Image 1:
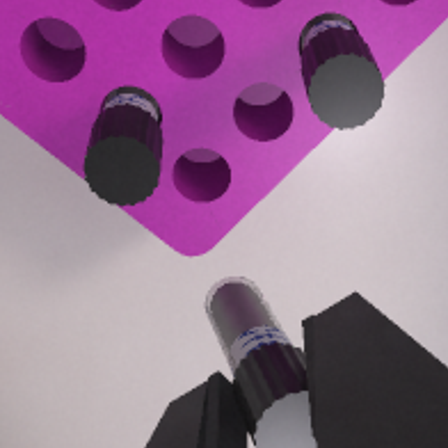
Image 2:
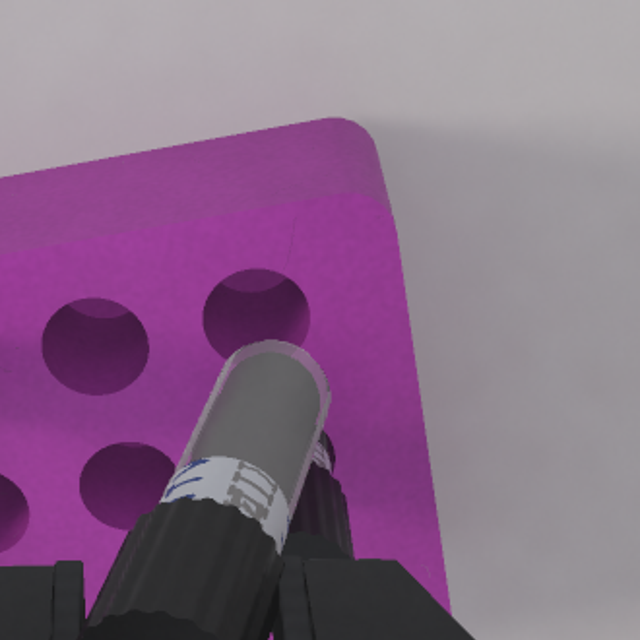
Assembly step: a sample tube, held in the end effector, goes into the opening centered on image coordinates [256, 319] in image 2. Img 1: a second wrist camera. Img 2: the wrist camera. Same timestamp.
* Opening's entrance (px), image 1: [201, 175]
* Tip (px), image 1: [232, 300]
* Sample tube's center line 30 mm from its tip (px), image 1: [282, 397]
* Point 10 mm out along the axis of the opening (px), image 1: [201, 201]
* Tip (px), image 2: [276, 387]
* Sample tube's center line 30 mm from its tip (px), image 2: [188, 606]
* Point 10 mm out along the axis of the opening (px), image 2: [260, 368]
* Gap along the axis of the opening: 29 mm
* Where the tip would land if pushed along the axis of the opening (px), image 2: [263, 236]
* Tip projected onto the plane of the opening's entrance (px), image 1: [228, 212]
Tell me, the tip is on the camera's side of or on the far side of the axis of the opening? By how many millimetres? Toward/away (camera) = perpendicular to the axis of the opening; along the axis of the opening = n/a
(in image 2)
Camera's side, 8 mm
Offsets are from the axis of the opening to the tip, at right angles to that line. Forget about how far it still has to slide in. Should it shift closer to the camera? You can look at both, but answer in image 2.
No
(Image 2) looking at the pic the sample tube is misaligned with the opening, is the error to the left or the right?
to the right
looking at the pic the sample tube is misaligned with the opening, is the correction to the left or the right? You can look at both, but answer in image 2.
to the left
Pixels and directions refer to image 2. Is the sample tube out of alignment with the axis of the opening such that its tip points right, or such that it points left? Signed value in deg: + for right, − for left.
+13
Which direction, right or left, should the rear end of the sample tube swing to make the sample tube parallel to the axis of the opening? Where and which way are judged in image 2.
Right
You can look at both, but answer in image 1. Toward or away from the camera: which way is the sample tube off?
Away from the camera
